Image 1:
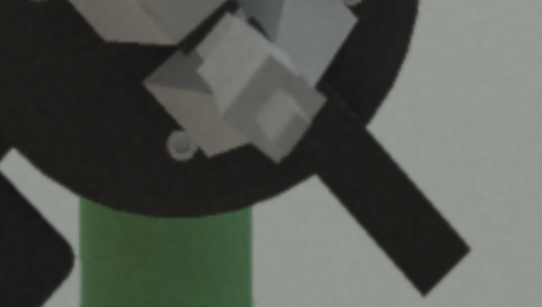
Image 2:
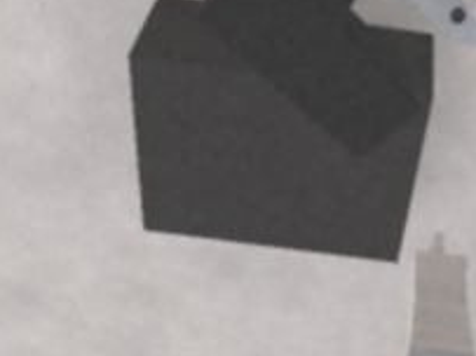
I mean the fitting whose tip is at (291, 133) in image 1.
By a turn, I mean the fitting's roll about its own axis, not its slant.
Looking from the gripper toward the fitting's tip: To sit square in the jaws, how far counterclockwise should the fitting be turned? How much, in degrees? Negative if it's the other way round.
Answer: 10
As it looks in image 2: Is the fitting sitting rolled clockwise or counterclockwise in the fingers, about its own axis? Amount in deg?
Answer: Clockwise, 10 degrees
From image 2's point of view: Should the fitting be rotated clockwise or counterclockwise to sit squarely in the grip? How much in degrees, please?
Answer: Counterclockwise, 10 degrees
